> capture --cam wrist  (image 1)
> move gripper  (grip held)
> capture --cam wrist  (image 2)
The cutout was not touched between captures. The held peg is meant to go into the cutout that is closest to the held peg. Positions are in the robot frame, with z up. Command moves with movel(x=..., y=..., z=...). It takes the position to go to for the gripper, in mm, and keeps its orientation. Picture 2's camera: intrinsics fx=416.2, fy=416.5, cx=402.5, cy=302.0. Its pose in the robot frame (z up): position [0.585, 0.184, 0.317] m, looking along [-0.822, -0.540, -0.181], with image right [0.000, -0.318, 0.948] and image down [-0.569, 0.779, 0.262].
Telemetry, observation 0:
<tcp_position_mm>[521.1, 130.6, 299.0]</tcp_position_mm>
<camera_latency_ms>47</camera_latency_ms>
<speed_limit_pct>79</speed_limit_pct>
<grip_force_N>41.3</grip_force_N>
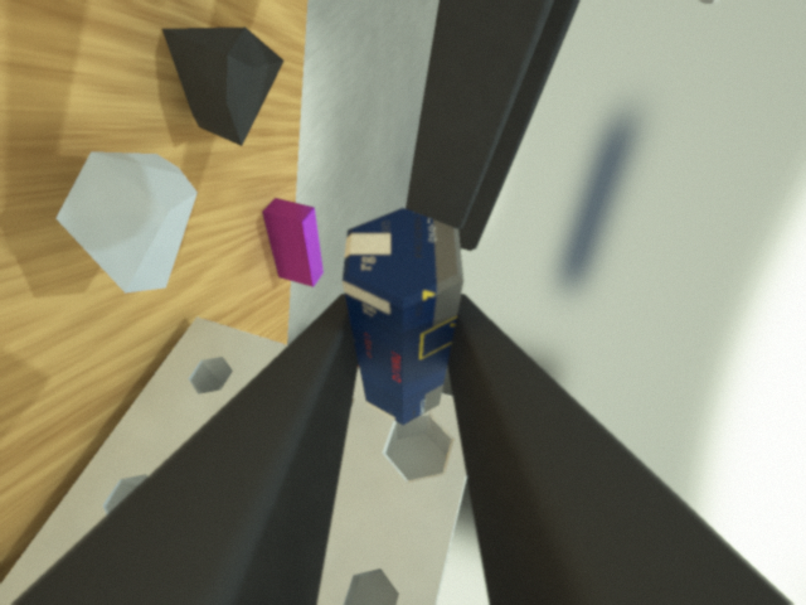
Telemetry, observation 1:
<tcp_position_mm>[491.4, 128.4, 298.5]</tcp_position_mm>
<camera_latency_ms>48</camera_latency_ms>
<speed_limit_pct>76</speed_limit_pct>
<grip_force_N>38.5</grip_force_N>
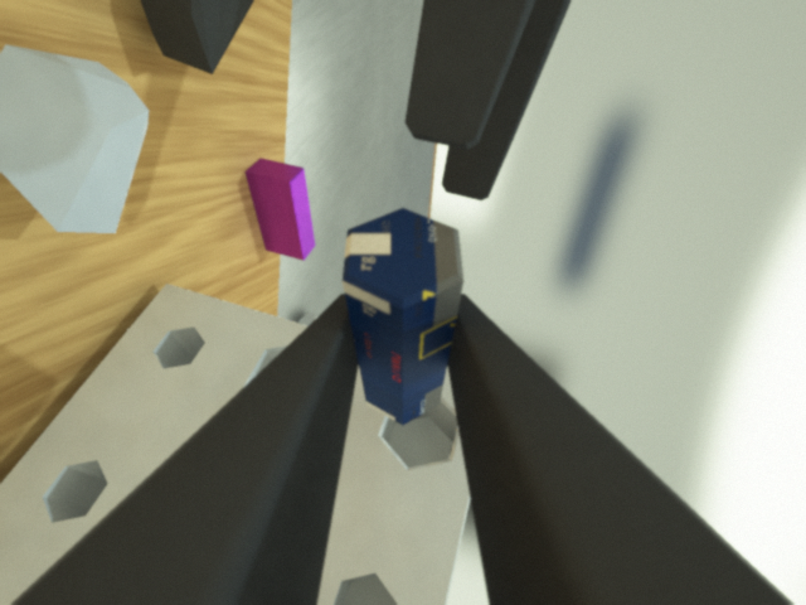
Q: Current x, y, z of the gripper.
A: [491.4, 128.4, 298.5]
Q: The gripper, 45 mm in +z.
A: movel(x=491.4, y=128.4, z=343.5)
